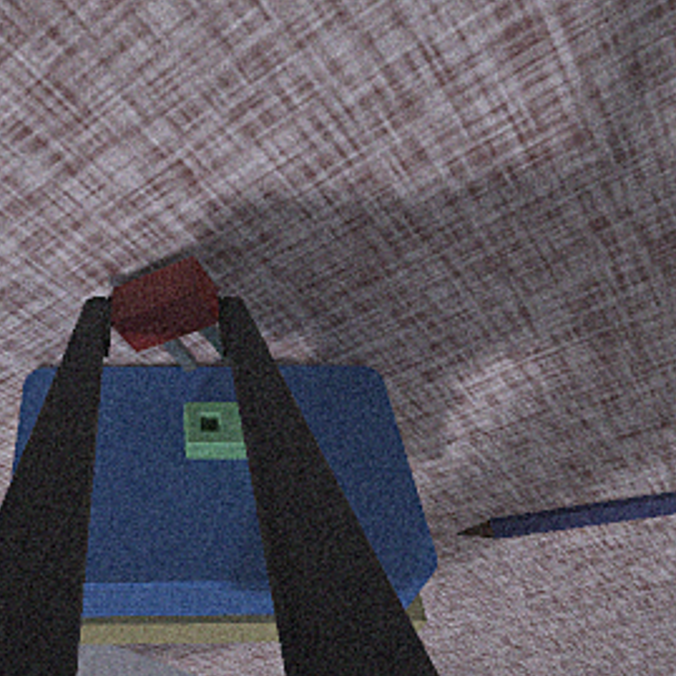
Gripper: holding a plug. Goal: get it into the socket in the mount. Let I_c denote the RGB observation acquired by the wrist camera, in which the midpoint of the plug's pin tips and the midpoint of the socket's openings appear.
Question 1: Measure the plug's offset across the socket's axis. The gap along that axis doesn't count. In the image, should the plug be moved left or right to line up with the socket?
Right
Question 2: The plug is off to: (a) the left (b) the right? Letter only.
a
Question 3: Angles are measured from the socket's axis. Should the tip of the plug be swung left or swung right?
It should be swung left.
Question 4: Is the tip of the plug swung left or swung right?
It's swung right.
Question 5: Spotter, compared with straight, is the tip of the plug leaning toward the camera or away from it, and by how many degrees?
Away from the camera, 6.7°
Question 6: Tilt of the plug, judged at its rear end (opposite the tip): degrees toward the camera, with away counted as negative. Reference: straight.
6.7°
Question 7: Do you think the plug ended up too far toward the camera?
No
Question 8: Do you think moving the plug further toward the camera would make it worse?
No
